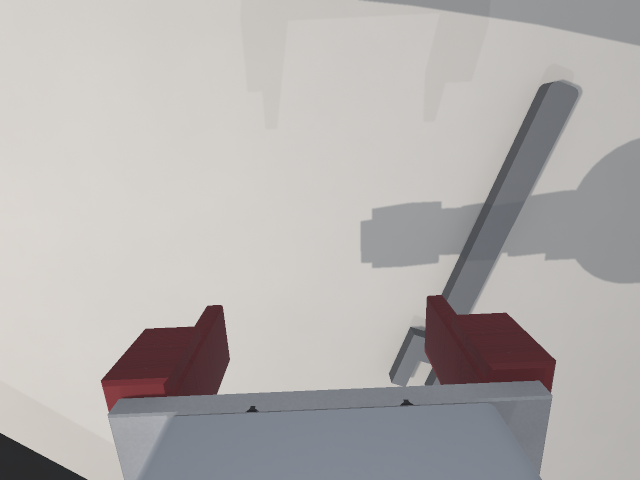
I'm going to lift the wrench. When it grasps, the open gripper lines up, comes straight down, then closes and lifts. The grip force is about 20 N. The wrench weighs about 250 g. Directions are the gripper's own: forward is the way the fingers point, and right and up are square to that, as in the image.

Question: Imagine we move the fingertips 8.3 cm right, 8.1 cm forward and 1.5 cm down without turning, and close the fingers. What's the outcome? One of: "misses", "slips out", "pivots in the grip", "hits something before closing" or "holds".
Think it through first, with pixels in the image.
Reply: Open fingertips: [402, 276] and [526, 271]
Their height above the table: 0.5 cm
Way in: clear.
The fingers overlap it by 0.5 cm from their tips.
Width at the pads: 2.5 cm
Once gripped, the pads press on it head-on.
Weight: about 250 g
Center of mass: [472, 267], 0.4 cm horizontally from the middle of where it's gripped
The pads can hold that.
Answer: holds
